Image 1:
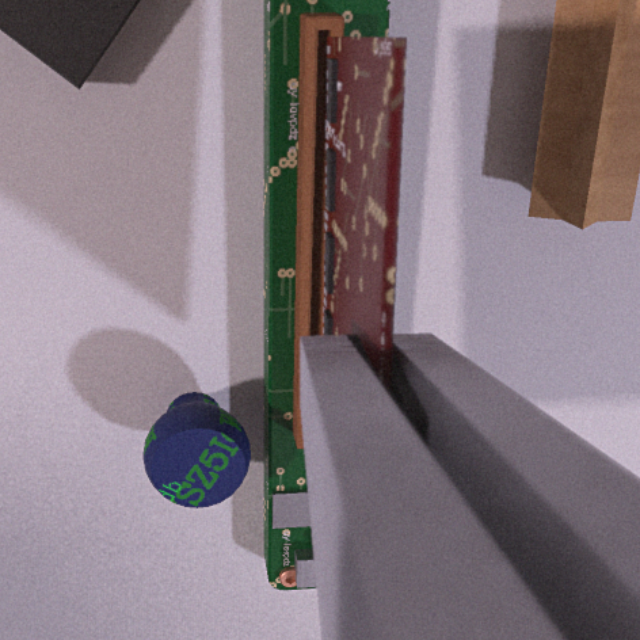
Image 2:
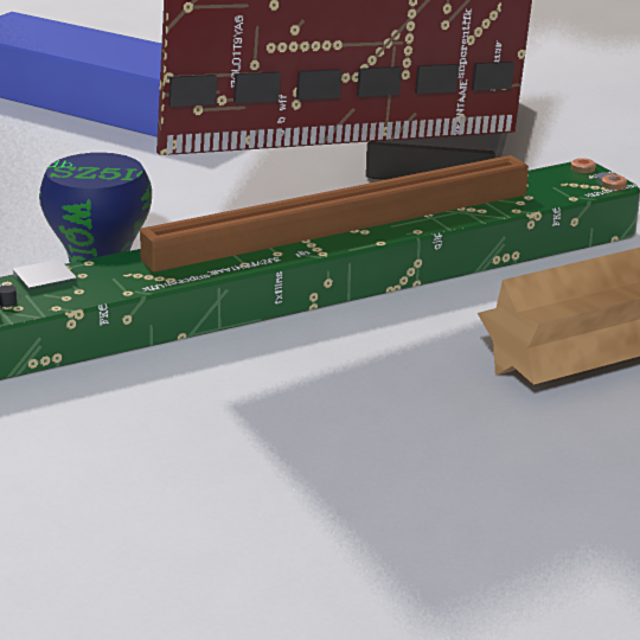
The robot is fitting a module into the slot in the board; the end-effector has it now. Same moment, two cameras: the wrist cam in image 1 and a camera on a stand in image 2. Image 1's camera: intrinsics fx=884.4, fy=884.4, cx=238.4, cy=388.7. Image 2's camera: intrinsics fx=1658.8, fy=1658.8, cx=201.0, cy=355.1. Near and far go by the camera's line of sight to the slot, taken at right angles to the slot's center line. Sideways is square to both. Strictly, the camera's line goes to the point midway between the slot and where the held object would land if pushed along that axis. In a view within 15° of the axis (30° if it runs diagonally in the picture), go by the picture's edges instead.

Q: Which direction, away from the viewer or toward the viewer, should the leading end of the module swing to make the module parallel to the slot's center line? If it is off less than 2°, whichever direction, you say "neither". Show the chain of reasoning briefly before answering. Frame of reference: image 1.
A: If it were straight, the module would be seen about 23° from end-on
It's seen about 16° from end-on
Its tail end leans 23 - 16 = 7° toward the viewer, so its leading end points away from the viewer
So: Toward
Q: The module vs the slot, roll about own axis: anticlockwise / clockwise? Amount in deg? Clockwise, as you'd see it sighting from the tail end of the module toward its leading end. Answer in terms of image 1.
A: 0°
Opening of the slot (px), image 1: (318, 258)
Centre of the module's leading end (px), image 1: (328, 277)
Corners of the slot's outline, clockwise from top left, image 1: (318, 38), (331, 37), (318, 435), (307, 435)
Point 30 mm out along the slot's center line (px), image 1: (347, 318)
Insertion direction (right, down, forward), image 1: [-0.09, -0.47, 0.88]
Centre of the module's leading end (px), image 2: (344, 142)
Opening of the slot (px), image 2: (341, 194)
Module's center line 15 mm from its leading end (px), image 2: (351, 70)
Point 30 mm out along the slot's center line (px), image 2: (345, 56)
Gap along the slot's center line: 11.5 mm
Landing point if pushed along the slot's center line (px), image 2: (343, 194)
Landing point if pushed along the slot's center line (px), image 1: (318, 257)
